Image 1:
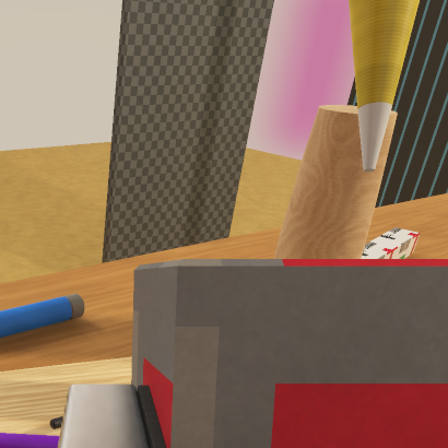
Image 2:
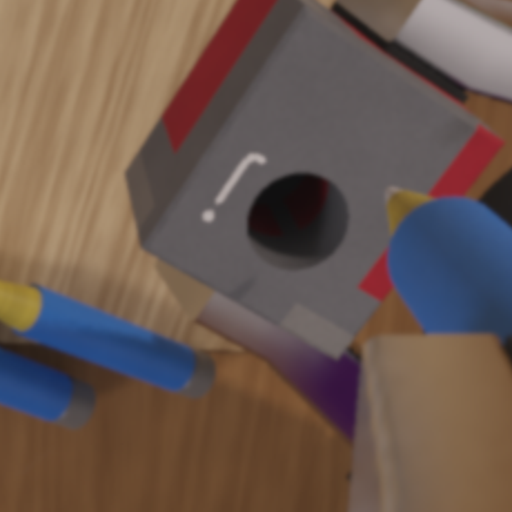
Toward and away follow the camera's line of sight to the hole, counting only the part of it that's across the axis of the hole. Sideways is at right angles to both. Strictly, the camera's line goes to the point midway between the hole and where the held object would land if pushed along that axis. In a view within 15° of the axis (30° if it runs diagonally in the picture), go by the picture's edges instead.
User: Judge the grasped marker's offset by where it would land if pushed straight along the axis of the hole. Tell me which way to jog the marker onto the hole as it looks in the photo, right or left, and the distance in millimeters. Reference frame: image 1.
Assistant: Left, 12 millimeters
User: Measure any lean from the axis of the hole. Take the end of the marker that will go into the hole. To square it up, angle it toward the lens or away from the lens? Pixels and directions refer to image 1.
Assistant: Away from the lens
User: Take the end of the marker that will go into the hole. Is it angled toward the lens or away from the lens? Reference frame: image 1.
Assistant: Toward the lens
